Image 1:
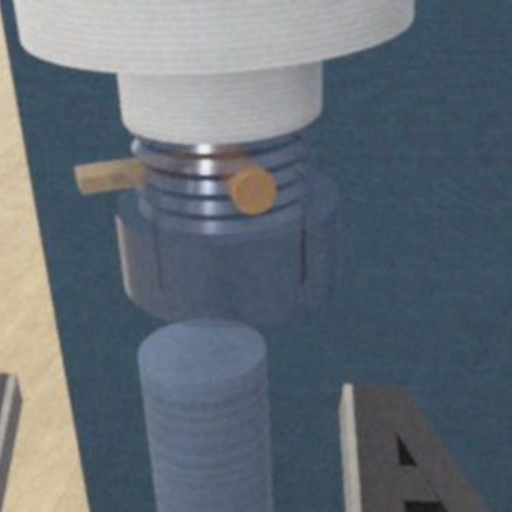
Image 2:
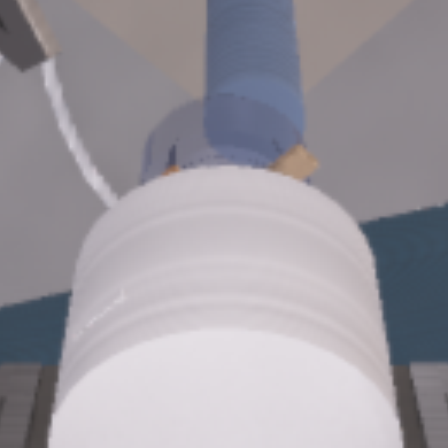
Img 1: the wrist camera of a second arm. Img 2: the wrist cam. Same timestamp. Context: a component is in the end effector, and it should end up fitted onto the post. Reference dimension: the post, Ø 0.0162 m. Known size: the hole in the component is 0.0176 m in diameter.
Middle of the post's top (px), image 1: (201, 349)
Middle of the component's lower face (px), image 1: (232, 276)
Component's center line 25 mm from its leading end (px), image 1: (219, 60)
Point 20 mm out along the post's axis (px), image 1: (189, 199)
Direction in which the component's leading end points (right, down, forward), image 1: [0.05, 0.83, 0.56]
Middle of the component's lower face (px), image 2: (225, 166)
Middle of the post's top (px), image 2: (254, 123)
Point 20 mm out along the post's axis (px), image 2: (257, 196)
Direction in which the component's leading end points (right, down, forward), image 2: [0.01, -0.57, 0.82]
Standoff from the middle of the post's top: 11 mm
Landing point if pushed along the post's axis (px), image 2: (225, 128)
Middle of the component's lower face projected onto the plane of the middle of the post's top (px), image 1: (236, 354)

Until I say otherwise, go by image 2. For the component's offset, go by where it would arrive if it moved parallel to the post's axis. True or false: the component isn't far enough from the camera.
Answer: False

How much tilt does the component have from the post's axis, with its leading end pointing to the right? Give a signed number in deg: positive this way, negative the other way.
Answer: 0

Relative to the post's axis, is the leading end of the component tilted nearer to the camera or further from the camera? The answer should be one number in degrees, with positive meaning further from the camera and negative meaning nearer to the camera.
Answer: 0

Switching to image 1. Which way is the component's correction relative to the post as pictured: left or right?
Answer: Left

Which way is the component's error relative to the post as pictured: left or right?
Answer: Right

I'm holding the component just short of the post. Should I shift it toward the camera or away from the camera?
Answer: I should shift it away from the camera.

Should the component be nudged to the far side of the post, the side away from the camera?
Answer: Yes
